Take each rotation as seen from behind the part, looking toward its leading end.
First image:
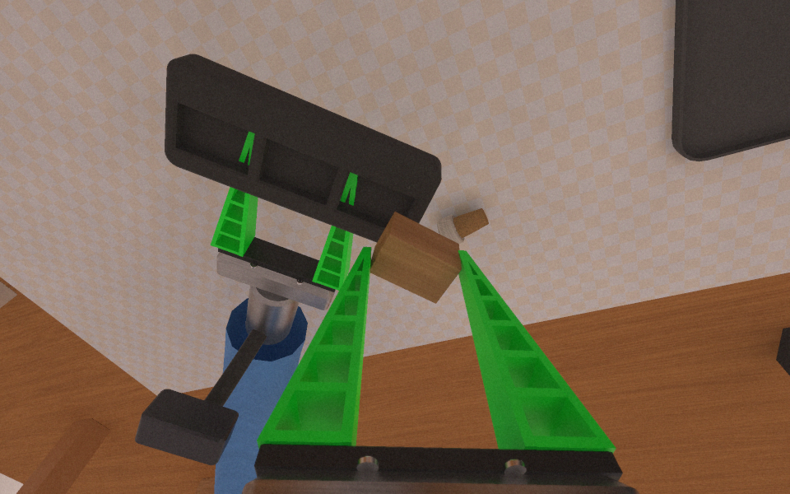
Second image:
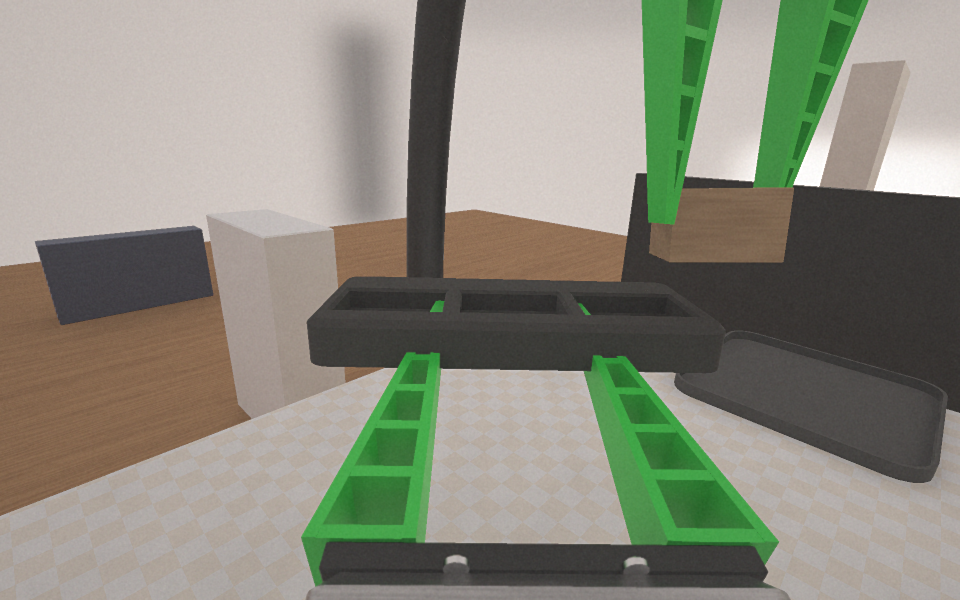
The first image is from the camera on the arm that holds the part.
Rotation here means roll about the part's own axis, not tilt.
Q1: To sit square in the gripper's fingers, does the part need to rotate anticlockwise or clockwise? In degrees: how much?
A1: Anticlockwise, 24 degrees
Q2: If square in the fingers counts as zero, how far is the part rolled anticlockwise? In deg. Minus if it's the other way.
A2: -24
